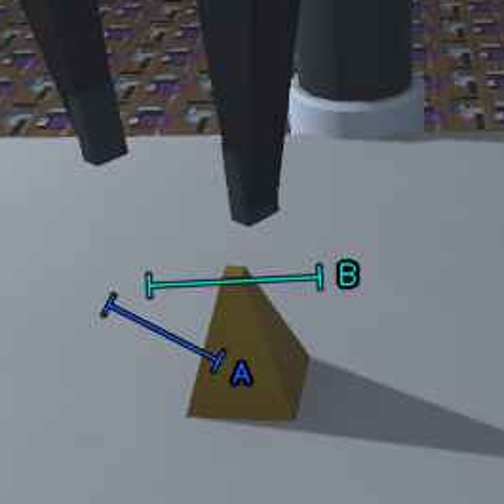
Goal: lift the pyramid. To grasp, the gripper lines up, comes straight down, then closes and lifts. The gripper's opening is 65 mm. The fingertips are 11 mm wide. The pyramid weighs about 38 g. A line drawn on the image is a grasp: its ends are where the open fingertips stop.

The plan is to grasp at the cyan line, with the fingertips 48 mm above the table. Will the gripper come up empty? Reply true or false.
false
